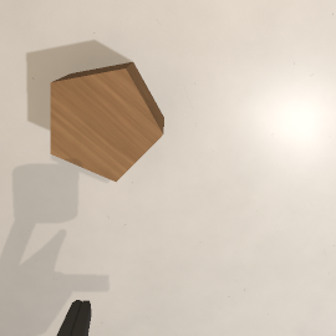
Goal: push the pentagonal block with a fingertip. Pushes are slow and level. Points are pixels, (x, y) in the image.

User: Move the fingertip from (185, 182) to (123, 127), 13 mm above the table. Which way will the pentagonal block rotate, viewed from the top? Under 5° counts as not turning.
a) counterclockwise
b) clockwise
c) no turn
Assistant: c
